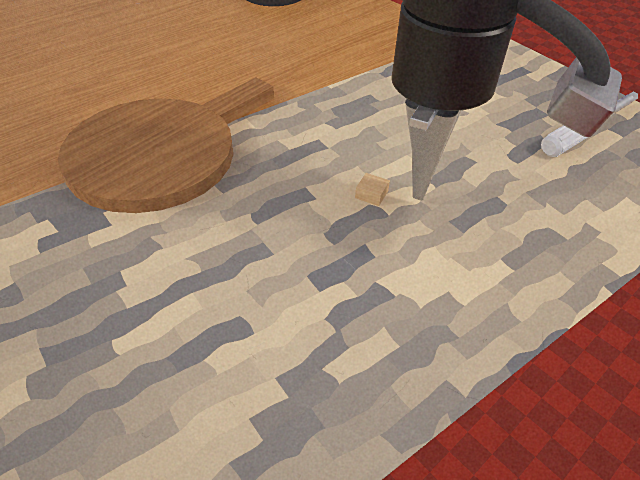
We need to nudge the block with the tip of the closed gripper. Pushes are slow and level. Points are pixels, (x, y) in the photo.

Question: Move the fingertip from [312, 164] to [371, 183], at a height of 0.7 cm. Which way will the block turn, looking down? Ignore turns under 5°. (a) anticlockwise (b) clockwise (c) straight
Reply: b
